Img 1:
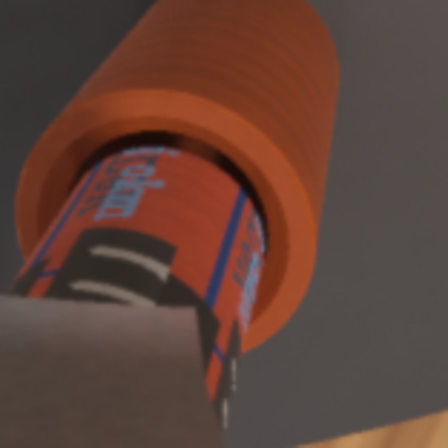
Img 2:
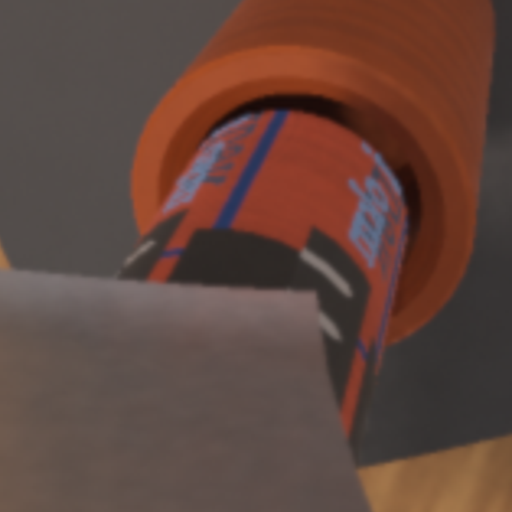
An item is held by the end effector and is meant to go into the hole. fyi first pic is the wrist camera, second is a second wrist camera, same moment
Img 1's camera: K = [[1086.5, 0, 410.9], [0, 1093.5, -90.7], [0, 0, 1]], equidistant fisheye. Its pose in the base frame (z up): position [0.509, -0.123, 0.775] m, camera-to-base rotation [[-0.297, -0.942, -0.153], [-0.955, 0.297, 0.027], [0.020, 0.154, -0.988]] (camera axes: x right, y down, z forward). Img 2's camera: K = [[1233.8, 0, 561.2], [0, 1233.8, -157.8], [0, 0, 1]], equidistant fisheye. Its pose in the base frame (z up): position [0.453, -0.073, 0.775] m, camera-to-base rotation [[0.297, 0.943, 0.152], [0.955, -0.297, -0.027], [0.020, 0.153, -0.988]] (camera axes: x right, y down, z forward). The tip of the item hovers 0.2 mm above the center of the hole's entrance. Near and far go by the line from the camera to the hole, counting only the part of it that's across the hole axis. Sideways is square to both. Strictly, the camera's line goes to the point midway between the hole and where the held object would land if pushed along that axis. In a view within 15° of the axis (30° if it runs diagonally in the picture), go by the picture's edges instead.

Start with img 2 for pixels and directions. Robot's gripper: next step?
It's lined up and straight, so push it straight in.
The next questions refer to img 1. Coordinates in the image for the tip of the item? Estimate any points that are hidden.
[164, 239]
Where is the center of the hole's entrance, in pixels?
[160, 237]
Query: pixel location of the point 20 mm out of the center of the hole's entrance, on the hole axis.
[92, 394]
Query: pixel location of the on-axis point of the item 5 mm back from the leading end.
[150, 271]
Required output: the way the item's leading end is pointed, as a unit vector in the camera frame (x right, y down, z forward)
[-0.02, -0.15, 0.99]
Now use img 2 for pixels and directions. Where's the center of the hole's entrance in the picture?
[298, 214]
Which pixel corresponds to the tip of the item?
[293, 214]
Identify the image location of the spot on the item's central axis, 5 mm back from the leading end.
[278, 251]
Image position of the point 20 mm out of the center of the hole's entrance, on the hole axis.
[227, 391]
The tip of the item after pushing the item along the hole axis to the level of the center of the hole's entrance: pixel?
[294, 213]
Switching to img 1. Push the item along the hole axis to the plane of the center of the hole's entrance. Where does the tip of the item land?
[164, 238]
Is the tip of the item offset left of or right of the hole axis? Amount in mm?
right, 0.3 mm
